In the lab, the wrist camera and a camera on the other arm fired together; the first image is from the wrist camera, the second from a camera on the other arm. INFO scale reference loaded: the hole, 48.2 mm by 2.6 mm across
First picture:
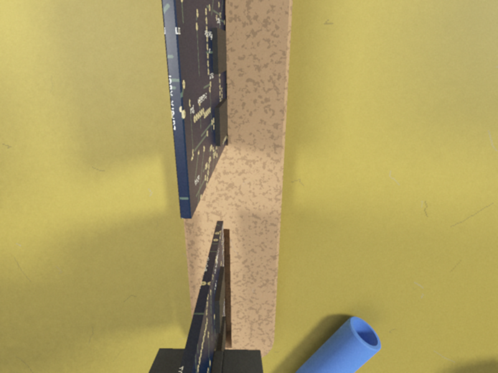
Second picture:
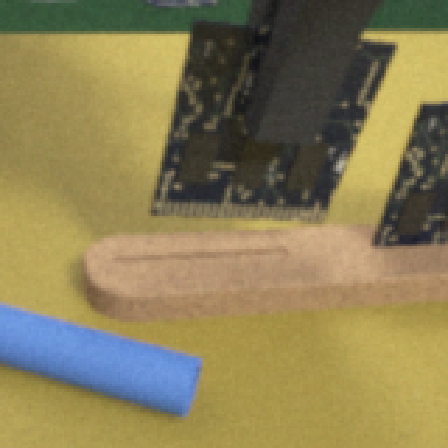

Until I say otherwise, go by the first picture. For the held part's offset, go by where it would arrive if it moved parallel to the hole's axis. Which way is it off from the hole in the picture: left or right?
Left
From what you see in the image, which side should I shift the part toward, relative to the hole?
The right
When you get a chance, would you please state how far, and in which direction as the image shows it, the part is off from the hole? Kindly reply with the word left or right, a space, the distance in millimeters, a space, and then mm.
left 1.3 mm
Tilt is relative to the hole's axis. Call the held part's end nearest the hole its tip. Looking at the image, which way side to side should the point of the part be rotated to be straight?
Right
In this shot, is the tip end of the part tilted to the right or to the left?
It's tilted to the left.
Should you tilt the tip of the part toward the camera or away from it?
toward
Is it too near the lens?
Yes
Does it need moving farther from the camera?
Yes.
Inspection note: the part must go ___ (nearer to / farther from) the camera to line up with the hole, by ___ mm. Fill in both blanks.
Farther from, 8.1 mm
